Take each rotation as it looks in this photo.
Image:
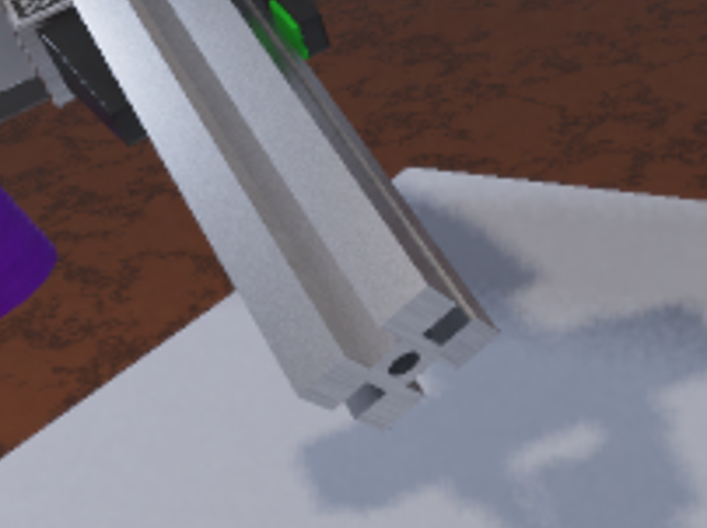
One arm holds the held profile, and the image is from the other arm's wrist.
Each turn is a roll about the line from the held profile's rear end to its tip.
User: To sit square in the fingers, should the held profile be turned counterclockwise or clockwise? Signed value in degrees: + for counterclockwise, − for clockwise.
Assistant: -24
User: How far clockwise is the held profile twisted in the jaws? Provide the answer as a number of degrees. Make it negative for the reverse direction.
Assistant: -24
